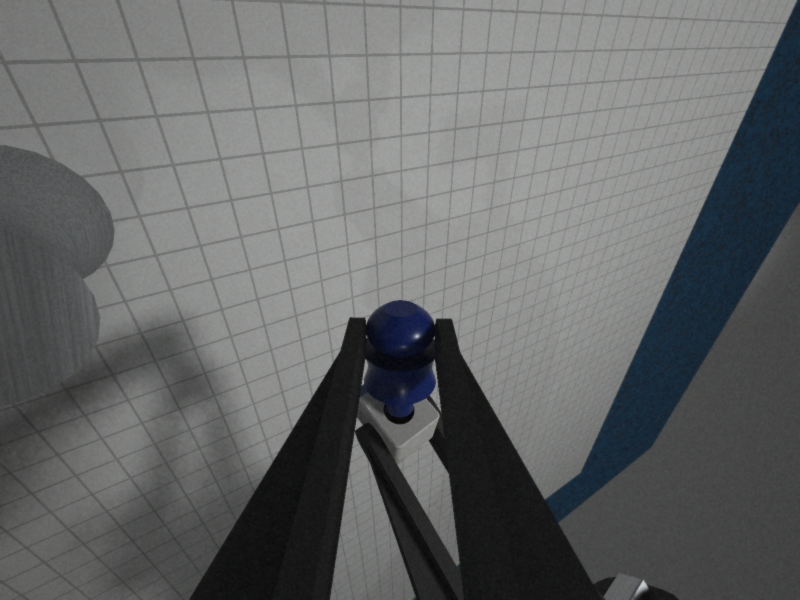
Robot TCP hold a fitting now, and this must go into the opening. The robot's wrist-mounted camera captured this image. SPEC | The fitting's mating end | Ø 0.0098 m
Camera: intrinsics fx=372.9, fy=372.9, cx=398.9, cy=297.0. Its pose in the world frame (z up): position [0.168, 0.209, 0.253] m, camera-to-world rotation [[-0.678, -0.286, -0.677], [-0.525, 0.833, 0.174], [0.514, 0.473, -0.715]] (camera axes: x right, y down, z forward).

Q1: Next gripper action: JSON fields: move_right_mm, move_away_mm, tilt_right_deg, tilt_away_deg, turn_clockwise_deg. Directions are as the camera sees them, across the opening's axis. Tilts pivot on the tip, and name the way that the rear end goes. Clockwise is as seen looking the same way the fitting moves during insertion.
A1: {"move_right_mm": 0.0, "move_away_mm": 0.1, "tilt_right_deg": 7, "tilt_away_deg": -18, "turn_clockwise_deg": 0}

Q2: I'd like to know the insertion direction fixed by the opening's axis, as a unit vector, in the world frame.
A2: [-0.63, 0.74, -0.23]

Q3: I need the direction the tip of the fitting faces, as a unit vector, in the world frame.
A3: [-0.56, 0.82, 0.08]

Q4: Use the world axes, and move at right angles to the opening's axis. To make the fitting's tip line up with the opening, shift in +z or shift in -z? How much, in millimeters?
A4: 0.0 mm

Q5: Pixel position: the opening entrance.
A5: (399, 409)

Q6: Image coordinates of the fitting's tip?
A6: (399, 407)

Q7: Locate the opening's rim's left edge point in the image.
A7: (385, 406)

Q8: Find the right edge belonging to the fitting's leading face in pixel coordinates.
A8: (412, 408)

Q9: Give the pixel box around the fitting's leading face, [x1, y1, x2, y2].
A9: [386, 398, 412, 417]

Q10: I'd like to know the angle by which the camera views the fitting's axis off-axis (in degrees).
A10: 46

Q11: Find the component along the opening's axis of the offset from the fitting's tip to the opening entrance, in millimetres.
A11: 1.7

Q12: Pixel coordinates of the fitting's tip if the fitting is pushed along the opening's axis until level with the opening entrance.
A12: (399, 409)
